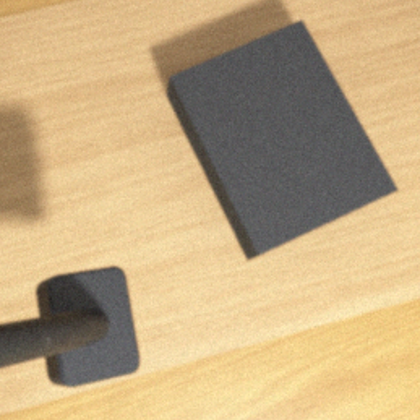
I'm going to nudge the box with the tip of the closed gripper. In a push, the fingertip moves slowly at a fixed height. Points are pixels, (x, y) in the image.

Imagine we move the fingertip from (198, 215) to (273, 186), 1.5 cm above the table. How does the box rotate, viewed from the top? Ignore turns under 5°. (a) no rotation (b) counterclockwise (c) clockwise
b
